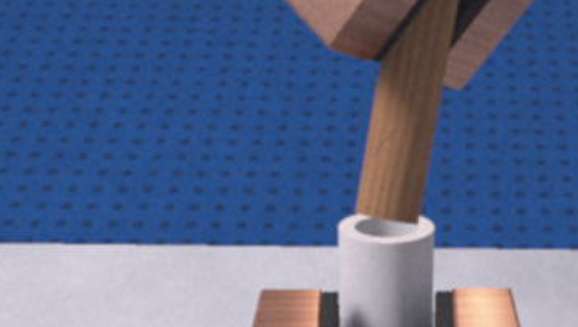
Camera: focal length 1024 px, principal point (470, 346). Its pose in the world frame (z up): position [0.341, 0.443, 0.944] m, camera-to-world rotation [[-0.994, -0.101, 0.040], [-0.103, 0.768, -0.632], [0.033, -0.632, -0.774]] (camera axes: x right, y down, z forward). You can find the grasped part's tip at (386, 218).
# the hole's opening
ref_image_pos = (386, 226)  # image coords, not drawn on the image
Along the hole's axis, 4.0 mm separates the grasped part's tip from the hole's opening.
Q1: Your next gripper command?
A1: Swing the grasped part's rear end 10° left and 15° to the near side, pivoting on its leading end. Shift the grasped part 9 mm to the far side. Then slide it straight in.

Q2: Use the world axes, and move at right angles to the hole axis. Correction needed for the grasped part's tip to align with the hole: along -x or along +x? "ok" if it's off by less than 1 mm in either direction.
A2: +x

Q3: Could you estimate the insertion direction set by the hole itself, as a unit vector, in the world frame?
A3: [-0.05, 0.42, -0.91]

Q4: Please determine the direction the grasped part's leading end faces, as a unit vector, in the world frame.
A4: [0.09, 0.66, -0.75]
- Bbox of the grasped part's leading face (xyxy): [355, 212, 418, 224]
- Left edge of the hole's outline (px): (354, 226)
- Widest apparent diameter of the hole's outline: 64 px
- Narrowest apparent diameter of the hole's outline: 21 px
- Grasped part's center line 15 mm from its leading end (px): (413, 65)
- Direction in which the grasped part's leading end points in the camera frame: [-0.19, 0.97, 0.17]
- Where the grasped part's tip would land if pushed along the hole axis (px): (387, 255)
